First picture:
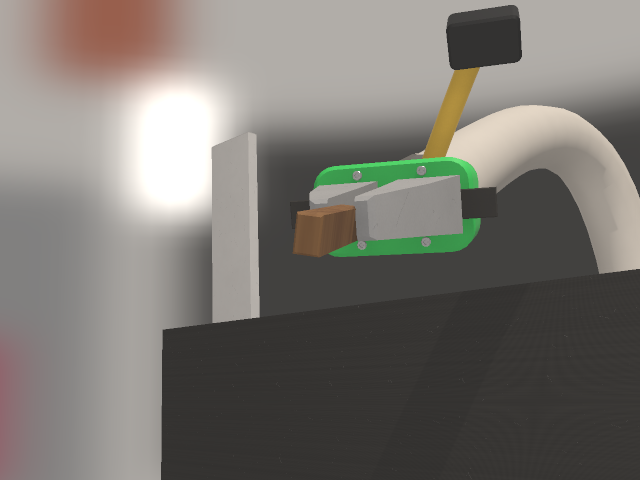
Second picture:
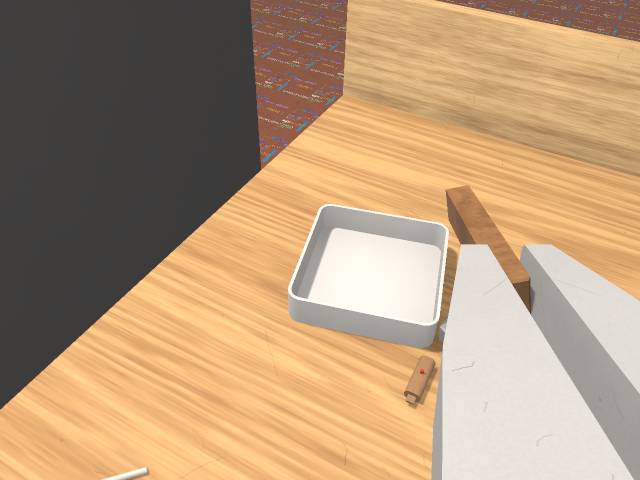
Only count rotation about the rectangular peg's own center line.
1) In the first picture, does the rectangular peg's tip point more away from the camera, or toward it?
Toward
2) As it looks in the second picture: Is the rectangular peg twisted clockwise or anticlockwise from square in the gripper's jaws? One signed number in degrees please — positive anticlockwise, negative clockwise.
11
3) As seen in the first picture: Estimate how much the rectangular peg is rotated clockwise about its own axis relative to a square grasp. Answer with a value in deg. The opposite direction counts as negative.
11
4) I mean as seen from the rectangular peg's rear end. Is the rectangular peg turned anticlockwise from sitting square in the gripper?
Yes
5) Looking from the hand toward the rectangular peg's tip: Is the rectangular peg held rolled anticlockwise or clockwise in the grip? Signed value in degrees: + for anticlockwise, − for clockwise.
11
